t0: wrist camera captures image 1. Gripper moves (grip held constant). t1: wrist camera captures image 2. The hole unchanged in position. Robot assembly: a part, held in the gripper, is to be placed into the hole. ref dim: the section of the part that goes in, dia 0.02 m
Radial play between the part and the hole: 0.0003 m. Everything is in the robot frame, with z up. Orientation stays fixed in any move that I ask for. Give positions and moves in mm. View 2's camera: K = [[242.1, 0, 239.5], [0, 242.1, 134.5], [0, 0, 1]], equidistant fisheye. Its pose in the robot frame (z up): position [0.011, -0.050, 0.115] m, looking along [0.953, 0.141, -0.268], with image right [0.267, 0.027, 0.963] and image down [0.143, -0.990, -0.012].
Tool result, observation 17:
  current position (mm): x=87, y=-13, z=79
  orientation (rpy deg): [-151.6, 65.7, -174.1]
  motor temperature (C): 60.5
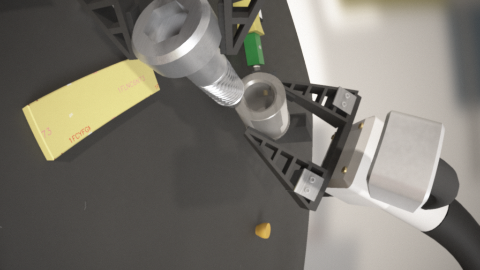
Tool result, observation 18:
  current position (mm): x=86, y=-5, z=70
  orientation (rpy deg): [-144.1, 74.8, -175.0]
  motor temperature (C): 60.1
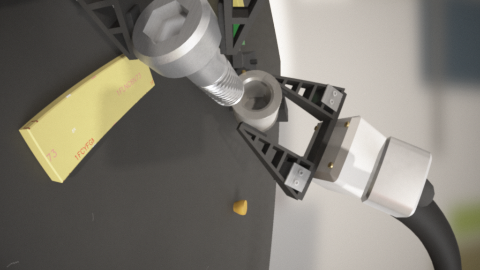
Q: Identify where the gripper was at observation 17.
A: x=87, y=-13, z=79
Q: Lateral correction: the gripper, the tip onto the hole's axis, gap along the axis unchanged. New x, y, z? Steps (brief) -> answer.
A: Now at x=86, y=-5, z=70
Move by x=3, y=2, z=16
x: 86 + 3 = 89
y: -5 + 2 = -3
z: 70 + 16 = 86
Answer: x=89, y=-3, z=86
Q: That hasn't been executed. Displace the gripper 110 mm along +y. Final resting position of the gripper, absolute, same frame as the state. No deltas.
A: x=86, y=105, z=70
